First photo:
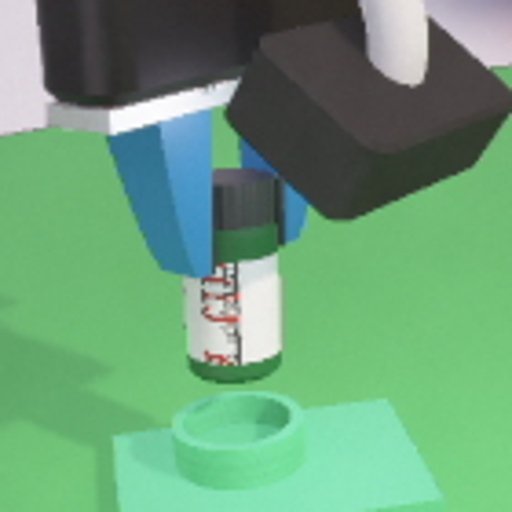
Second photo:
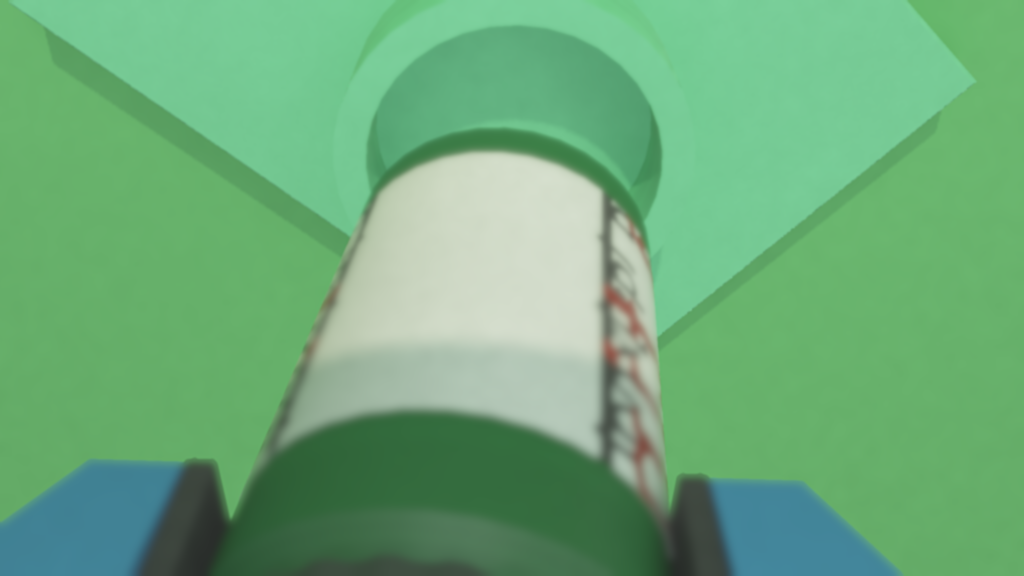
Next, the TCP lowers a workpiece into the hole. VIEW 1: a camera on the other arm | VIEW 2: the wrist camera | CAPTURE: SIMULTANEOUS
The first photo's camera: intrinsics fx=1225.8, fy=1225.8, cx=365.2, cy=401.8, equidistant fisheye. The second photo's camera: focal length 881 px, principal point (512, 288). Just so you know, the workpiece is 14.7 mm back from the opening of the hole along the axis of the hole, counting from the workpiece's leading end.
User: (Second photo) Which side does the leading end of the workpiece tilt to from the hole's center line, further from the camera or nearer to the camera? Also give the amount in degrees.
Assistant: 1 degree nearer

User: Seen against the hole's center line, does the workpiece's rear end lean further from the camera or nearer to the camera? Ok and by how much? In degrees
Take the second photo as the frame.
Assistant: 1 degree further

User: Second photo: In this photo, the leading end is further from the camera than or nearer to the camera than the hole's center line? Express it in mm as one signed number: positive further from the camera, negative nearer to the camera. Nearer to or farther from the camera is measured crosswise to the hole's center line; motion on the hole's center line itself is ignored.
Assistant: 0.1

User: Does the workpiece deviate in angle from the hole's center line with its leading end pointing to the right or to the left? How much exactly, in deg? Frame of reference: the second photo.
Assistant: 5 degrees right
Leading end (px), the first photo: (234, 370)
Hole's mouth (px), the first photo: (236, 419)
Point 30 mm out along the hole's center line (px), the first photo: (228, 320)
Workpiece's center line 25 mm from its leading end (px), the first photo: (231, 283)
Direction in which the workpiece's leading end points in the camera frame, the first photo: [0.00, 0.93, 0.36]
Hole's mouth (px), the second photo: (514, 171)
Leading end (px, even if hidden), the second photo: (504, 247)
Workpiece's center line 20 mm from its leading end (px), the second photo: (479, 400)
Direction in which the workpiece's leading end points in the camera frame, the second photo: [0.09, -0.59, 0.80]
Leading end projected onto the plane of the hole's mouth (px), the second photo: (505, 171)
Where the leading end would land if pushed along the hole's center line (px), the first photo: (238, 417)

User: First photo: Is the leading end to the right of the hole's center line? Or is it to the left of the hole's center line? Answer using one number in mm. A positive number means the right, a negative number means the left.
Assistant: 0.6
